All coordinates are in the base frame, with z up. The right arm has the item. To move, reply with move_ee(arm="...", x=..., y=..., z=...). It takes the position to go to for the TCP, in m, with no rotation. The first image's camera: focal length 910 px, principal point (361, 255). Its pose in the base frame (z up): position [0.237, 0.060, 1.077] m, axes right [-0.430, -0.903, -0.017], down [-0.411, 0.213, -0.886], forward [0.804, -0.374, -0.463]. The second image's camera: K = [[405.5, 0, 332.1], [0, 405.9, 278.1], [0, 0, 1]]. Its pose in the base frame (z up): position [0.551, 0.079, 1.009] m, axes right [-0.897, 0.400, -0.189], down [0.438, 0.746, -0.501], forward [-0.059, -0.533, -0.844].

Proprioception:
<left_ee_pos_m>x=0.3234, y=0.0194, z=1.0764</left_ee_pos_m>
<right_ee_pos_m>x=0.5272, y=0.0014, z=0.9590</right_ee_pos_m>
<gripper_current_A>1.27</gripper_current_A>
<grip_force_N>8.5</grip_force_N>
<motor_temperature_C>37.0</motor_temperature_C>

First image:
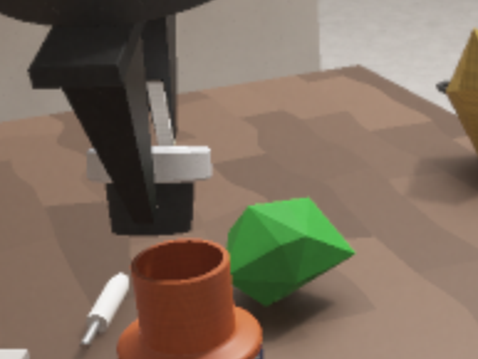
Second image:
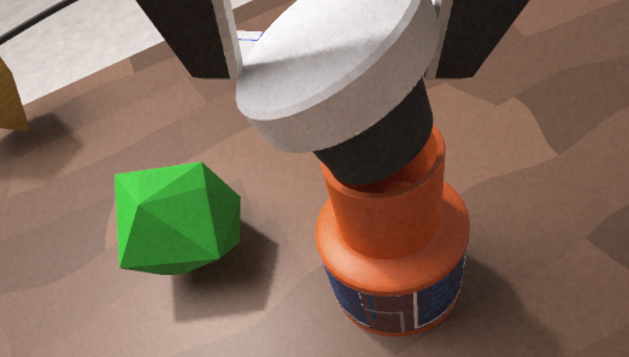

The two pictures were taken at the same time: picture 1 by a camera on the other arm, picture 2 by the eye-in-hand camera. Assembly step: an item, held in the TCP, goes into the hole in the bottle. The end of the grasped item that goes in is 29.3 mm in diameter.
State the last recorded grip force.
8.5 N
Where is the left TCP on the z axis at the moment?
1.0764
